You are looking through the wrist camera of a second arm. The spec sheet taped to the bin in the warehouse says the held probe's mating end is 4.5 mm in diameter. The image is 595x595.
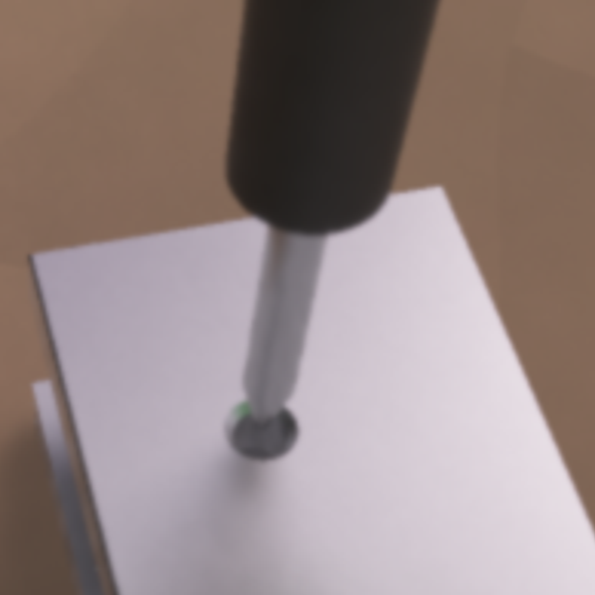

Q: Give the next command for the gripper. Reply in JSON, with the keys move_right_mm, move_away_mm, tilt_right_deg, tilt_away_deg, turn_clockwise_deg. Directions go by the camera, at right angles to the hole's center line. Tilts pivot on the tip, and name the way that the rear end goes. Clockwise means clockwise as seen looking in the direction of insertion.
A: {"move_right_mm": 0.1, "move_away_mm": 0.0, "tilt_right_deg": 0, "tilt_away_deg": 0, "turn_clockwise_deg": 0}
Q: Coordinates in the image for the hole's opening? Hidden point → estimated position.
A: (261, 429)
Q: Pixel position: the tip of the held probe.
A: (260, 427)
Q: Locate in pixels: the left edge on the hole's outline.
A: (234, 424)
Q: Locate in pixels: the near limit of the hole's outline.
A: (257, 451)
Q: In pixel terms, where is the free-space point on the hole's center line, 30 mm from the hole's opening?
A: (305, 196)
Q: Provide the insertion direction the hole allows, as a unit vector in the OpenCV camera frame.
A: [0.00, 0.52, 0.86]
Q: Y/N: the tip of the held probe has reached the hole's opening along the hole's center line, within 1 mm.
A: yes
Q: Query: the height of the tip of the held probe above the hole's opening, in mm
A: 0 mm
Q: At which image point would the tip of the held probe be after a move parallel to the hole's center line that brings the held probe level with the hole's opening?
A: (260, 428)
